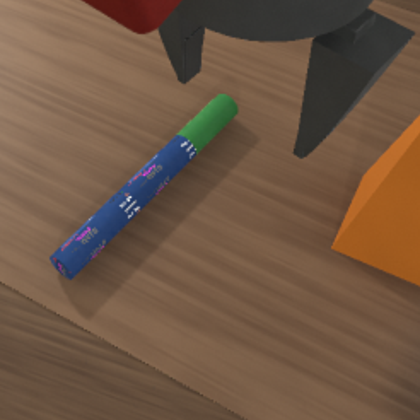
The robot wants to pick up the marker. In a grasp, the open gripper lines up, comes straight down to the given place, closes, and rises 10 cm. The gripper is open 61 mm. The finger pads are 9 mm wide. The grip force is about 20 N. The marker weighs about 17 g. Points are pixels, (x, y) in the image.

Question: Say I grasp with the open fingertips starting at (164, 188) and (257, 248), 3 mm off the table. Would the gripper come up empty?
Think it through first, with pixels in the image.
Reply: Way in: a finger hits the marker at (164, 164).
Answer: Yes
